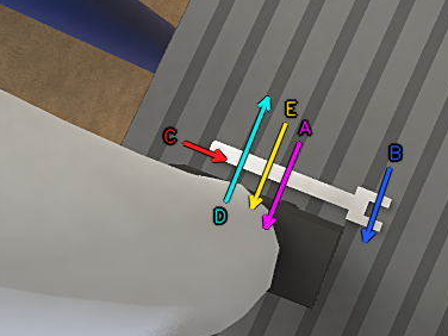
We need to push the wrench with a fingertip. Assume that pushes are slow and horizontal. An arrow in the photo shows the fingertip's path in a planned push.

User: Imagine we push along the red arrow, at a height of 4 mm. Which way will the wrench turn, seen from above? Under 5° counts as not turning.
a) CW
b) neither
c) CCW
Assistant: b
